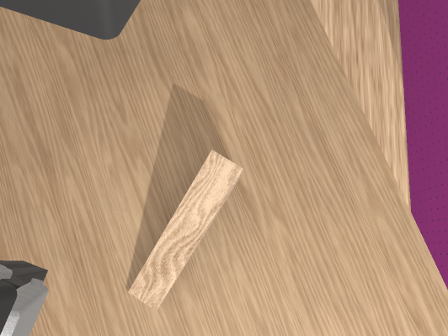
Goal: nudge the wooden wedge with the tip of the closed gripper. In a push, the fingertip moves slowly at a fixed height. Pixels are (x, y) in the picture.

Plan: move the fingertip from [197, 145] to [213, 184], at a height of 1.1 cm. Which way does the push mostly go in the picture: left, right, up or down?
down

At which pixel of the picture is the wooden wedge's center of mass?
[196, 214]

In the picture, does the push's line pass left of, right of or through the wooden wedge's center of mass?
Right of it

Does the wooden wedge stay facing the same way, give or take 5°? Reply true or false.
false
